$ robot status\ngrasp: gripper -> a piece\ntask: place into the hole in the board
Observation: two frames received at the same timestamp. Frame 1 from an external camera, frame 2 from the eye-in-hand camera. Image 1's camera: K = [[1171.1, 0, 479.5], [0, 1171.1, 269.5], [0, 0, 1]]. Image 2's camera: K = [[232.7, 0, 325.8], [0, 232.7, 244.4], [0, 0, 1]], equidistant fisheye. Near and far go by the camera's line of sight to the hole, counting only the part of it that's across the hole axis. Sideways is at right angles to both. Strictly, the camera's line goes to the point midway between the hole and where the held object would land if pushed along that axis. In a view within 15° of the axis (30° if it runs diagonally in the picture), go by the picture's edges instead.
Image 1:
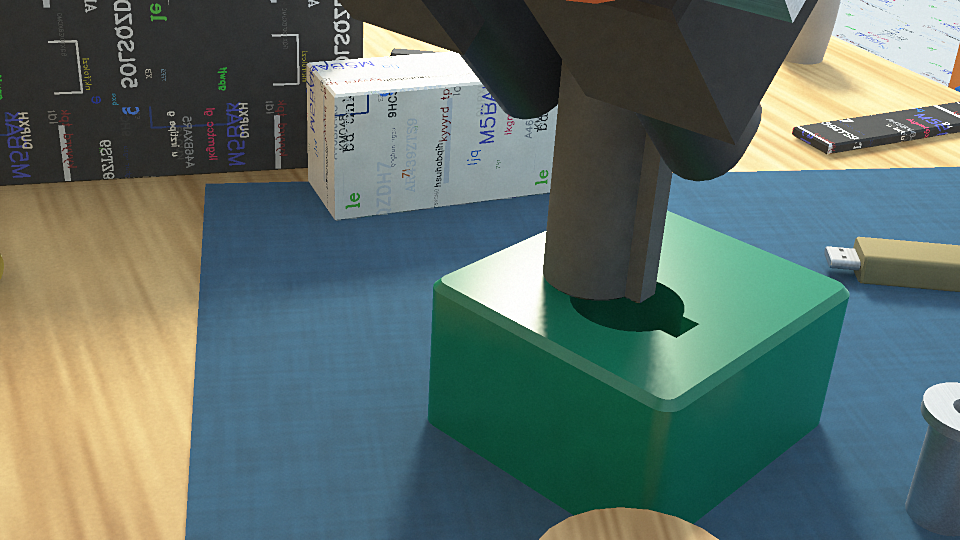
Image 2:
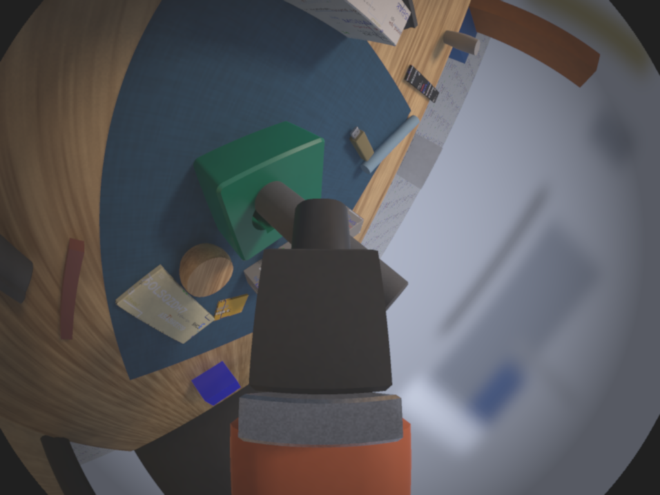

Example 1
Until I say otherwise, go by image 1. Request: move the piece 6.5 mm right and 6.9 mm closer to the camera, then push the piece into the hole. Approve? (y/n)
No. Roll the piece 3.1° clockwise, as seen from its tail end. Then make that move, and guide it straight in.
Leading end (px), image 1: [592, 277]
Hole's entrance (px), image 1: [626, 301]
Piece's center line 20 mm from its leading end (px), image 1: [604, 174]
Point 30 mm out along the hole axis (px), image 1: [648, 139]
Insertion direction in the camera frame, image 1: [-0.06, 0.88, 0.48]
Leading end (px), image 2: [270, 197]
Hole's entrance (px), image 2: [269, 213]
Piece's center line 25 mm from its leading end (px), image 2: [306, 228]
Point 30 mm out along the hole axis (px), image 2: [310, 251]
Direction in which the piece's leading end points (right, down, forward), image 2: [-0.70, -0.60, 0.39]
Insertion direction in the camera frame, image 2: [-0.70, -0.60, 0.39]
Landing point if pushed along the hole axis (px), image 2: [270, 197]
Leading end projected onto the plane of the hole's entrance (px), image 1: [591, 278]
